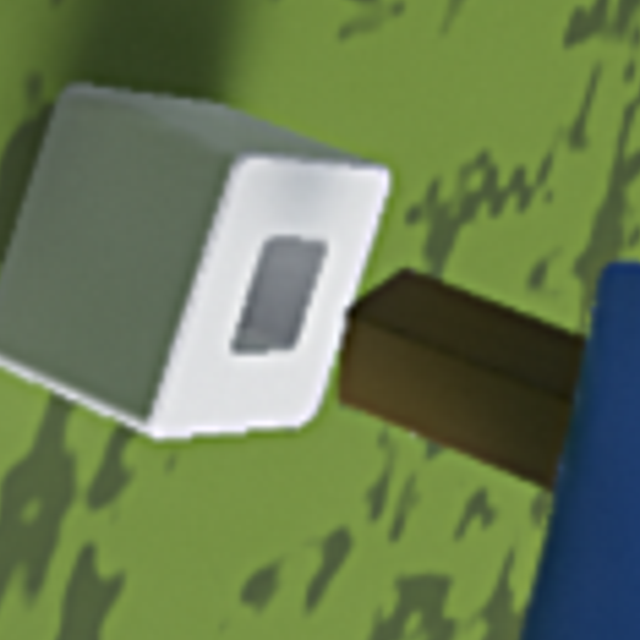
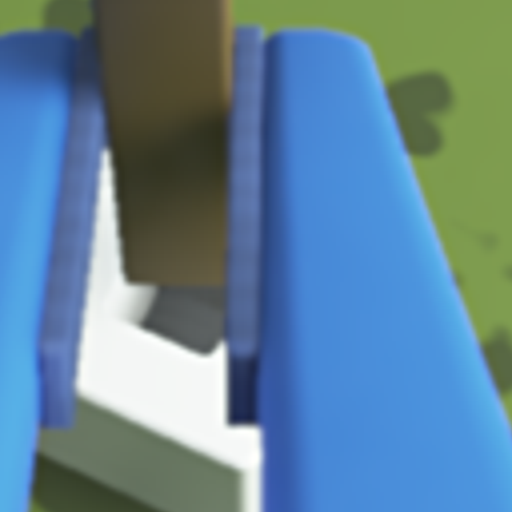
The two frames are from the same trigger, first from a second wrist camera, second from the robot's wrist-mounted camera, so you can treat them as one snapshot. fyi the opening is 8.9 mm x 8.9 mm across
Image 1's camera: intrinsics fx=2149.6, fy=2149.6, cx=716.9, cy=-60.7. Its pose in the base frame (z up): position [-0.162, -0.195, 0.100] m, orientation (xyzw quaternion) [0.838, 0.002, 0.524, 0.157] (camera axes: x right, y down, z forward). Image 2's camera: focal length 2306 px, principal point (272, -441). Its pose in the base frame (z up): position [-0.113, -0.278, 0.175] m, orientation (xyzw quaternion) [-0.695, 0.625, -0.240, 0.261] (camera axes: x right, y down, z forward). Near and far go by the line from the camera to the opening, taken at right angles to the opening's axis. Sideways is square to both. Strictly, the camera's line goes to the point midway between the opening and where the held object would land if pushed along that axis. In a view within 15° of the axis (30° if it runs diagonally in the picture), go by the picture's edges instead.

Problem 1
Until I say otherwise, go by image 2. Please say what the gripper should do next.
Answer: Turn the held piece 25° clockwise, as seen from its back end. Then guide it straight in.
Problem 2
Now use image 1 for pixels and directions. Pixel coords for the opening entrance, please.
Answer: (280, 295)
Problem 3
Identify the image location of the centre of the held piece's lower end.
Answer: (372, 333)
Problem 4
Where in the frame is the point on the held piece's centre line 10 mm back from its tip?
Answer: (490, 381)
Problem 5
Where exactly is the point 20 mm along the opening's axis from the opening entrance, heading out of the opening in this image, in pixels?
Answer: (511, 391)
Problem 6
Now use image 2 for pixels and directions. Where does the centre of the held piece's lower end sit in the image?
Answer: (180, 232)
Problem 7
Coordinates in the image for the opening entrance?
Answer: (183, 282)
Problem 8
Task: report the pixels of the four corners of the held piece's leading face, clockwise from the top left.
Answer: (125, 180), (237, 180), (236, 286), (121, 286)
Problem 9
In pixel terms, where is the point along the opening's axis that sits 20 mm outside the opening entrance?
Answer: (176, 153)
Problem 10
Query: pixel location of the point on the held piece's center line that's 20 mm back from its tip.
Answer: (170, 91)
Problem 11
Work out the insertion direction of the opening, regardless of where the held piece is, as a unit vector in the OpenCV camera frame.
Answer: [-0.01, 0.66, 0.75]
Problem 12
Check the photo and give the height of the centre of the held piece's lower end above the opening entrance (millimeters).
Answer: 8.2
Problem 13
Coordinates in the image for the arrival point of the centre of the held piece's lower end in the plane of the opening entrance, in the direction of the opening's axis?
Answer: (182, 282)
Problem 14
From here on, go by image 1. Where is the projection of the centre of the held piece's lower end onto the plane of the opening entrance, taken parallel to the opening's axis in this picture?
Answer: (280, 295)
